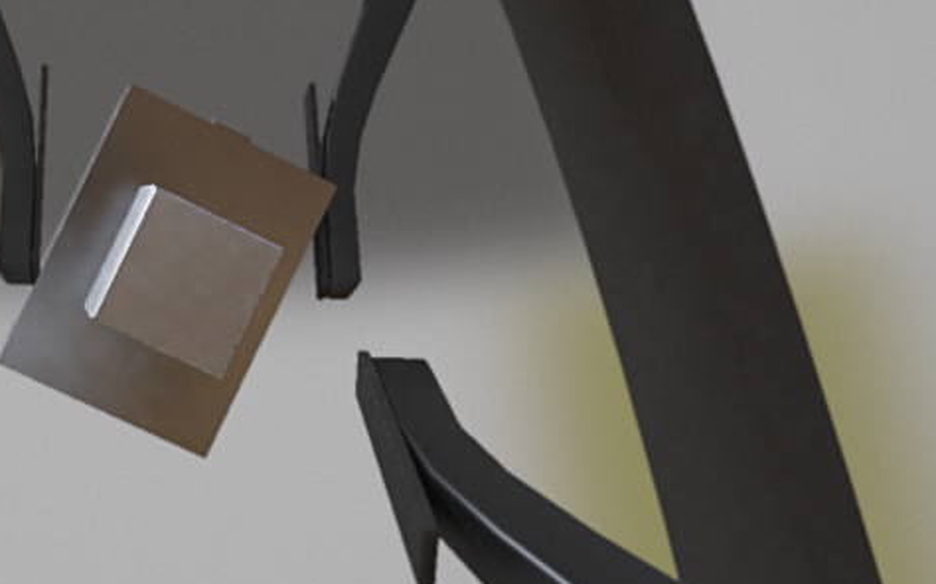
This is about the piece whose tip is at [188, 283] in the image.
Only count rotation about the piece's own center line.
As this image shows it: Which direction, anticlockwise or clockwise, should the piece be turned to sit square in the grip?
Anticlockwise

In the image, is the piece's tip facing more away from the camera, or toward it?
Toward

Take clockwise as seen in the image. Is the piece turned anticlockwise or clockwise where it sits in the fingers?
Clockwise

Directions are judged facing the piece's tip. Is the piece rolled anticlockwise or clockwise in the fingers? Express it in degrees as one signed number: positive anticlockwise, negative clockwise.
-23

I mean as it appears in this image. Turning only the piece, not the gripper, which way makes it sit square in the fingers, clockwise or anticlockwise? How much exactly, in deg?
Anticlockwise, 23°
